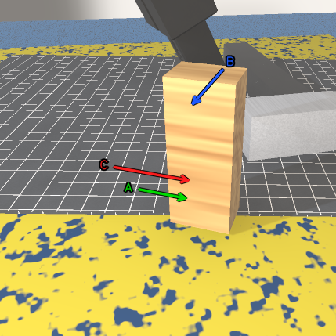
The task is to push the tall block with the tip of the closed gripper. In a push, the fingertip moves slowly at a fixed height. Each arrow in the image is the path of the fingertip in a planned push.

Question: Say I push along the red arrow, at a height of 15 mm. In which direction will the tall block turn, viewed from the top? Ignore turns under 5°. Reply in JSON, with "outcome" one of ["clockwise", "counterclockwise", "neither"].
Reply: {"outcome": "clockwise"}
